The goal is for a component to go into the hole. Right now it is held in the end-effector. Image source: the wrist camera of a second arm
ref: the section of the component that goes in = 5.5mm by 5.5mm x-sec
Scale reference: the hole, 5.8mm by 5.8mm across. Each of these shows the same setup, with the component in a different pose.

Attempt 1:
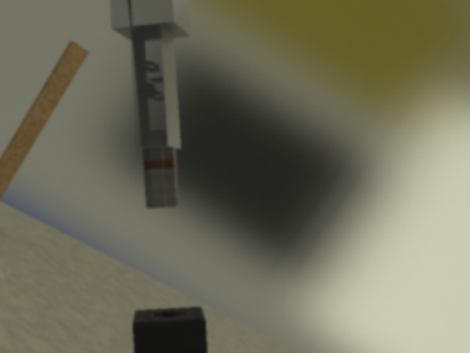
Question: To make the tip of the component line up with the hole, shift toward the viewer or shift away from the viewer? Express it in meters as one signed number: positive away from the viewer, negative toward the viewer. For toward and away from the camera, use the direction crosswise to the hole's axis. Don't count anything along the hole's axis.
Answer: 0.0031
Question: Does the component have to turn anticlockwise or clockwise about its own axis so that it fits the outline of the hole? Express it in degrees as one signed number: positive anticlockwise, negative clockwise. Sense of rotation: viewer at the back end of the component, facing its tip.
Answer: 13.2
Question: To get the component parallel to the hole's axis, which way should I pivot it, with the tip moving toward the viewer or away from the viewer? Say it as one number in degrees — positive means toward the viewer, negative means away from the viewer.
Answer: -1.3
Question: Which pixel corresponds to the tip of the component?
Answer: (162, 207)
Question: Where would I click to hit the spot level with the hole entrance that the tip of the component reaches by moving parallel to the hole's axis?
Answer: (168, 317)
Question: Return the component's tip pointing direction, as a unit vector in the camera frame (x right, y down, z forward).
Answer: [0.06, 1.00, 0.07]

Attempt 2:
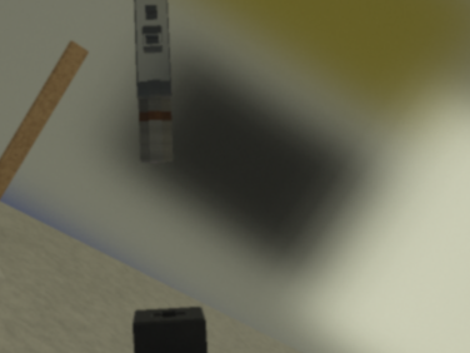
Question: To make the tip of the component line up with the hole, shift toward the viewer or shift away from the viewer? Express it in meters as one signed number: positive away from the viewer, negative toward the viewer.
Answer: 0.0083
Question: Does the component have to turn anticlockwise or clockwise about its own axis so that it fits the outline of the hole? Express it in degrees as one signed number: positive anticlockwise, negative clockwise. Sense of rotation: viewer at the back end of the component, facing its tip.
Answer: 0.0
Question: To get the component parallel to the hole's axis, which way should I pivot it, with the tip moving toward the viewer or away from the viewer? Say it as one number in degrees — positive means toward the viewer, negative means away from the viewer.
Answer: -1.3
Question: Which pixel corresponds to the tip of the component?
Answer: (156, 161)
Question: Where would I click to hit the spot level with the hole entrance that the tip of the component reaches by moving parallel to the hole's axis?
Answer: (166, 322)
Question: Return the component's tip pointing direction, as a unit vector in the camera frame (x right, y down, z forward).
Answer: [0.04, 1.00, 0.08]

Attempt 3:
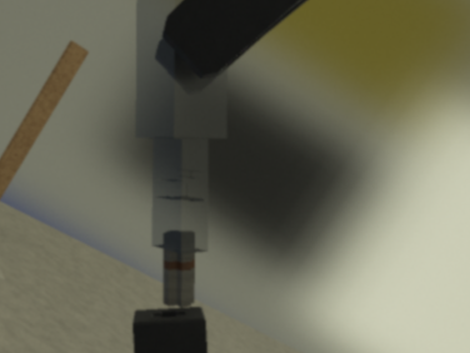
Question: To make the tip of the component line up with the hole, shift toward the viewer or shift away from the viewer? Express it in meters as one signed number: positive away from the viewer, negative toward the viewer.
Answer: -0.0018
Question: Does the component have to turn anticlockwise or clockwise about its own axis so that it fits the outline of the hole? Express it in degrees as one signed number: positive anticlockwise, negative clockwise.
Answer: -29.3
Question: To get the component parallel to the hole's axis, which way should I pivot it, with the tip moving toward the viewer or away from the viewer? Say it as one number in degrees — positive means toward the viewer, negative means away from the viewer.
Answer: 3.4
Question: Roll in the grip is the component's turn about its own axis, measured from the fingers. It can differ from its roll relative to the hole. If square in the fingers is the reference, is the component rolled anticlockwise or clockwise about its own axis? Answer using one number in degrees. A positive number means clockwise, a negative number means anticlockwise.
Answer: -25.7
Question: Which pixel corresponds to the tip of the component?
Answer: (178, 303)
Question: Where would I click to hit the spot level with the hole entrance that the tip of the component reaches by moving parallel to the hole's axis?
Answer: (179, 311)
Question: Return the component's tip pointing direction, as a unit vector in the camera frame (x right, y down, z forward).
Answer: [0.00, 0.99, 0.16]

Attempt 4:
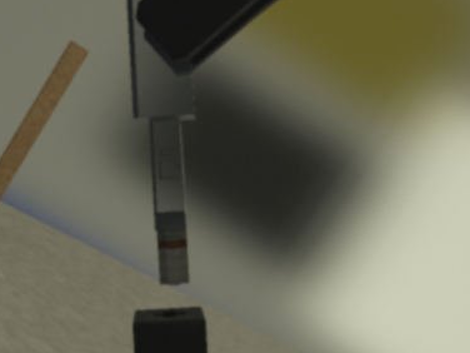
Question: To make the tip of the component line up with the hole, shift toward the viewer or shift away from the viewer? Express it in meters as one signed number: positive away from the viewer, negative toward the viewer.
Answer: -0.0033
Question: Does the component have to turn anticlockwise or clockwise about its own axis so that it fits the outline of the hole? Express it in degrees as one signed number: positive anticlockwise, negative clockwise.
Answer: 2.9
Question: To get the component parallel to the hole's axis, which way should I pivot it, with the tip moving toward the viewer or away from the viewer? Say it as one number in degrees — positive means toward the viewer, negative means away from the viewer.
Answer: 0.0
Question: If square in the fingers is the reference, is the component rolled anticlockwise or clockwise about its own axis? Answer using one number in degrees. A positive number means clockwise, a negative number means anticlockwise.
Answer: 0.0
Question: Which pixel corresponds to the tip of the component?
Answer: (174, 283)
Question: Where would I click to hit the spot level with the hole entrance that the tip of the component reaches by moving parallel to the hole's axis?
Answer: (176, 310)
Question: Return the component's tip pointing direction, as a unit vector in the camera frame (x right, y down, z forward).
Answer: [0.06, 0.99, 0.10]
